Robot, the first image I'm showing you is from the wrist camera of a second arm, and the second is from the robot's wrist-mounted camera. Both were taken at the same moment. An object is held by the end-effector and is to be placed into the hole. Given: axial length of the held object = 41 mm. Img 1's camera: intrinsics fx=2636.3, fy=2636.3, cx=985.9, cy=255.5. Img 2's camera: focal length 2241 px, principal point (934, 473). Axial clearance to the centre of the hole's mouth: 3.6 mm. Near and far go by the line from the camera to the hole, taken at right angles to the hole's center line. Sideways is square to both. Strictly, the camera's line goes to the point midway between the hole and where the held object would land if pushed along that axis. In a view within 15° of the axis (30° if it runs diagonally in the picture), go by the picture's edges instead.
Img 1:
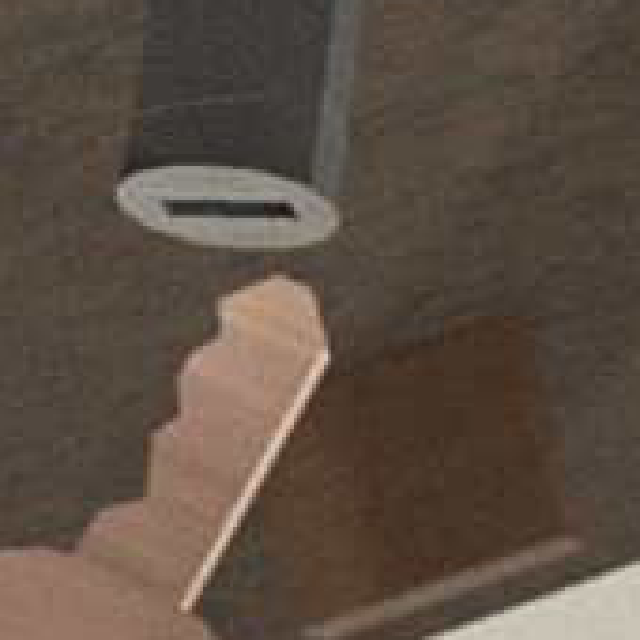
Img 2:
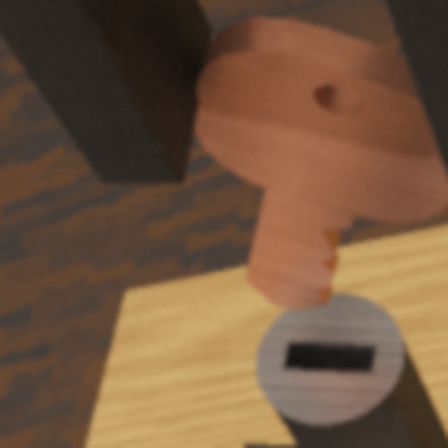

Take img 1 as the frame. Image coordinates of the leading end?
(297, 287)

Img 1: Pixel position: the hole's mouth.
(229, 208)

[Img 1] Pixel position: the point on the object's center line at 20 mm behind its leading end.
(136, 571)

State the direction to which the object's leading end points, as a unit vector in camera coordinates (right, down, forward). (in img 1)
[0.40, -0.85, 0.34]

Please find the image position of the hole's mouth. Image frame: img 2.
(330, 357)

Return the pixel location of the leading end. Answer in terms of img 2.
(286, 297)

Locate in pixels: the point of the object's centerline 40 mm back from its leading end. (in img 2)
(350, 65)

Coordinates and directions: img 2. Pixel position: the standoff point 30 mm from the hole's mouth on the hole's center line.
(233, 180)

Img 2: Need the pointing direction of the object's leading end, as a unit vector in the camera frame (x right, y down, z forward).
[-0.37, 0.36, 0.86]

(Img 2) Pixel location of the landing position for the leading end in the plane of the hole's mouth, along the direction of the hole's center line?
(296, 316)

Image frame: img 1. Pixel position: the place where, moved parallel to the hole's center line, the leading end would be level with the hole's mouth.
(304, 234)

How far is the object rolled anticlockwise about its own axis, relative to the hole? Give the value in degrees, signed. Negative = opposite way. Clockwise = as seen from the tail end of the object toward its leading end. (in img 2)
-5

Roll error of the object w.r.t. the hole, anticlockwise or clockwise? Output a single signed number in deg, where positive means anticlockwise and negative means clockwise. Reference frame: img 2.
-5

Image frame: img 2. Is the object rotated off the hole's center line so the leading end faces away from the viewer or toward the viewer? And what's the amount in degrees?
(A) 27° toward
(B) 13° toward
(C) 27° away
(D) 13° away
D

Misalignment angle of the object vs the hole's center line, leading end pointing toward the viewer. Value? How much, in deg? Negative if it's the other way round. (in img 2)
-13

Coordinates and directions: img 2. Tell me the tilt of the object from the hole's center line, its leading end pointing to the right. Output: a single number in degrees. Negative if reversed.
-18

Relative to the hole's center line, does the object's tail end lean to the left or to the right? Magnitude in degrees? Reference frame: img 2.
Right, 18°

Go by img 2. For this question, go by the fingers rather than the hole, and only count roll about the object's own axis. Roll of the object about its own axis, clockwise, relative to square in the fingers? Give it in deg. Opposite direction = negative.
8

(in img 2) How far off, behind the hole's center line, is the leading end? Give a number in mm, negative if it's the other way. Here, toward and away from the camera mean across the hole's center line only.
5.4

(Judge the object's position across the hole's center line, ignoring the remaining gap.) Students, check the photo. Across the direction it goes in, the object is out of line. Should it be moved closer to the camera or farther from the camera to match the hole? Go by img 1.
Closer

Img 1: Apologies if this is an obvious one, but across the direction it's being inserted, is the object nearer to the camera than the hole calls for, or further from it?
further
